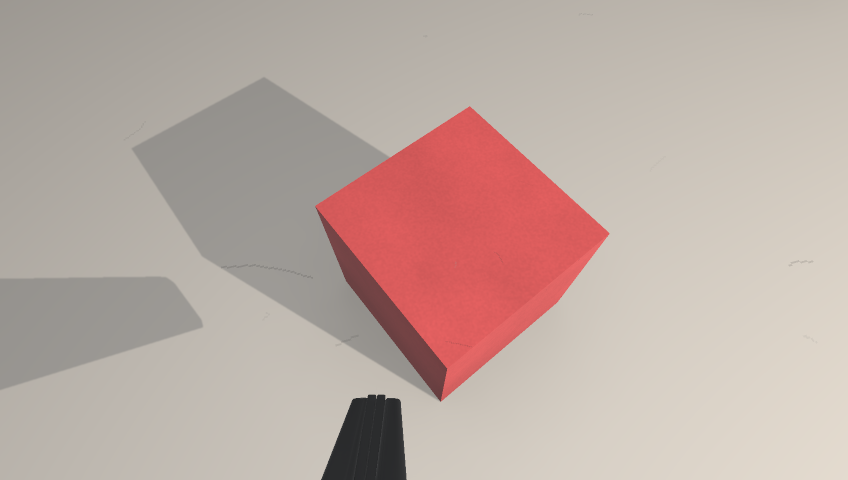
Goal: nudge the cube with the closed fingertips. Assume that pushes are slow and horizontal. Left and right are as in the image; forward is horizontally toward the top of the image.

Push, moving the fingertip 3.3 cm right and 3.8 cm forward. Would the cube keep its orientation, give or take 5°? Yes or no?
No
